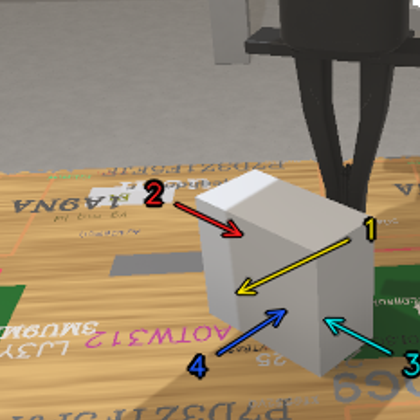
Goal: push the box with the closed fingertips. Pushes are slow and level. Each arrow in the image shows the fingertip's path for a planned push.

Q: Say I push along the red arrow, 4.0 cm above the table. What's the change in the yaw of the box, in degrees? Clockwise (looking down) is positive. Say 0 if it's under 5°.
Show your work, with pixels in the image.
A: The push goes from (176, 204) to (239, 234).
In the image, it goes mostly right.
The center of mass is at (286, 268). Projected to the push's height, it's at (285, 256).
The push's line passes through the center of mass.
Pushing right, through the center of mass, slides it with almost no turn.
Answer: 0
